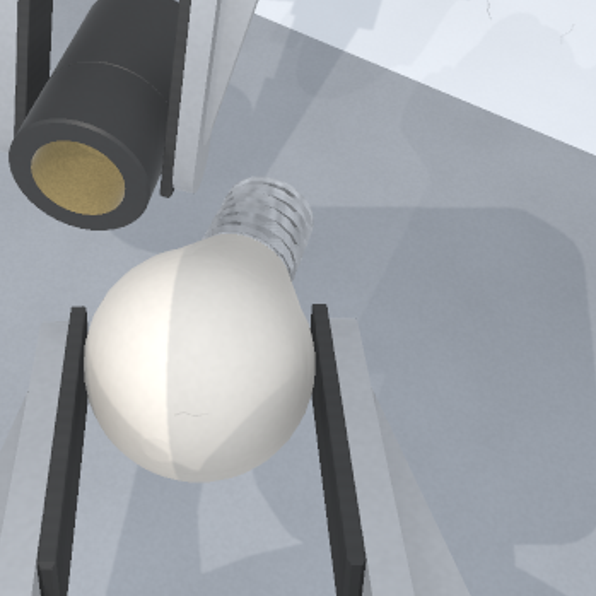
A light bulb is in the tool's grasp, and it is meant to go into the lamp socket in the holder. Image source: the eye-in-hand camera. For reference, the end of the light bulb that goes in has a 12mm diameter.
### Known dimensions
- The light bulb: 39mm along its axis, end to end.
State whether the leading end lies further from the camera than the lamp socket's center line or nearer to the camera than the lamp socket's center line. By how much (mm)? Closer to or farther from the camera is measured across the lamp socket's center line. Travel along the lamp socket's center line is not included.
Nearer, 13 mm
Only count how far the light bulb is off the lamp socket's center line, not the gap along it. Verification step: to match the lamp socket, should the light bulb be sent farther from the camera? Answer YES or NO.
YES
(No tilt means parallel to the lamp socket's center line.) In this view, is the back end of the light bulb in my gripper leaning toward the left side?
Yes
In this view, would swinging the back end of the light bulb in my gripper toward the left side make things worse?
Yes
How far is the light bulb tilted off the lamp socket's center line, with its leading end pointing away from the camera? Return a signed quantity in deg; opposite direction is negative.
3
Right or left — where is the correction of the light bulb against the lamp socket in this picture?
Left
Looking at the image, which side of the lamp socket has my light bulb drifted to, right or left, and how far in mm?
Right, 25 mm
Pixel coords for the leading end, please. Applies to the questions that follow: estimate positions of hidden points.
(270, 211)
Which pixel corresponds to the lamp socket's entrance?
(77, 178)
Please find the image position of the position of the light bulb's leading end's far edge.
(255, 241)
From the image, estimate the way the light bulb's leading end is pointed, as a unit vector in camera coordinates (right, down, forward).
[0.33, -0.57, 0.76]
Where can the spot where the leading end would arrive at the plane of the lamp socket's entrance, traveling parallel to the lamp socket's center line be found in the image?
(278, 185)
